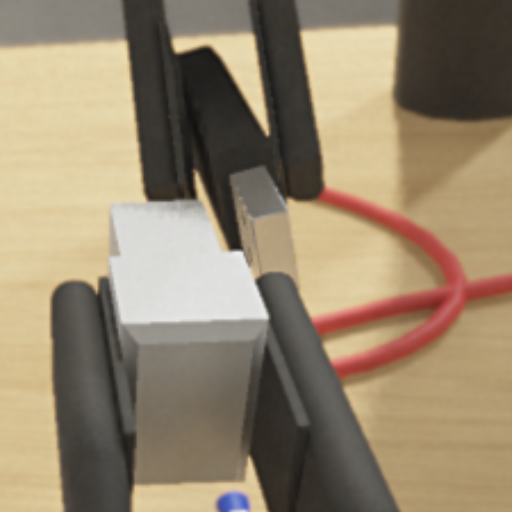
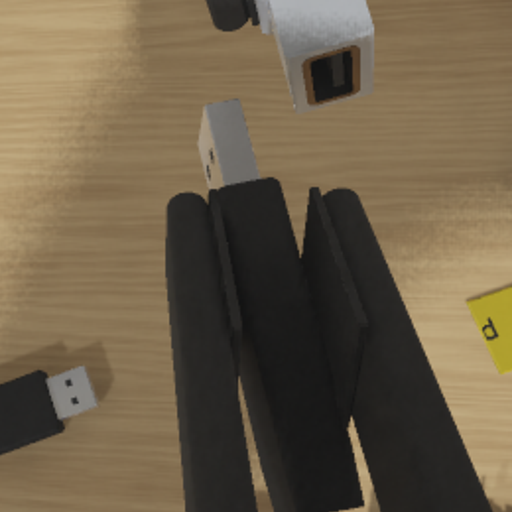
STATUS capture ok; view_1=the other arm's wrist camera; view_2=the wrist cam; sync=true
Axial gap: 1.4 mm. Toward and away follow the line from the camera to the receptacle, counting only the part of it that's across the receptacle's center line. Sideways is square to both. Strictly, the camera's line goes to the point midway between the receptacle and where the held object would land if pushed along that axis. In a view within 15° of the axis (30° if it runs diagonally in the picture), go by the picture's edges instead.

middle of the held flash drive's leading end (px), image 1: (276, 256)
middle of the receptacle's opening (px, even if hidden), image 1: (151, 266)
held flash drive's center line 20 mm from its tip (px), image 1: (240, 181)
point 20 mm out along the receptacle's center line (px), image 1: (132, 188)
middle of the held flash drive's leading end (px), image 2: (217, 121)
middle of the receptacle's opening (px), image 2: (332, 77)
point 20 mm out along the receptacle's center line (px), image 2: (375, 225)
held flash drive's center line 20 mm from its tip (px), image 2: (254, 266)
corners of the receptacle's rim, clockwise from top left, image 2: (309, 61), (351, 49), (353, 91), (315, 102)
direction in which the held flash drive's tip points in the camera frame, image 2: [-0.18, -0.93, 0.32]
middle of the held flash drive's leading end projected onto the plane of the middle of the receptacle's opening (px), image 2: (215, 111)
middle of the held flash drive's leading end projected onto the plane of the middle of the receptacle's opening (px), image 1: (279, 262)
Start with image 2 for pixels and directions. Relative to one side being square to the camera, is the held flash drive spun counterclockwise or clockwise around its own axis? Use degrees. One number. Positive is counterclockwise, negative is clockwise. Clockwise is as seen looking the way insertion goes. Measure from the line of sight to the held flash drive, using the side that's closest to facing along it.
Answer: -11
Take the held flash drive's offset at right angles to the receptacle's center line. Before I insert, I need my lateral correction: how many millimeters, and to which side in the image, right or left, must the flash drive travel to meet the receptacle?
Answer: 15.2 mm, right
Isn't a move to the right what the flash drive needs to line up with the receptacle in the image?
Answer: Yes
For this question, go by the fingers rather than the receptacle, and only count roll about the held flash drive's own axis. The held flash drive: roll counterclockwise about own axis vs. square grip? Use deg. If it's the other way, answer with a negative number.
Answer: 0
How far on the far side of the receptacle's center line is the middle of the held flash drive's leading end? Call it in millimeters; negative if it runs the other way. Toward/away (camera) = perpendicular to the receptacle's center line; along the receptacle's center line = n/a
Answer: 0.1
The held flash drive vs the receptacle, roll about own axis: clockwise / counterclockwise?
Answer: clockwise
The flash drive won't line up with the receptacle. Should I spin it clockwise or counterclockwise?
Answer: Spin it 14° counterclockwise.
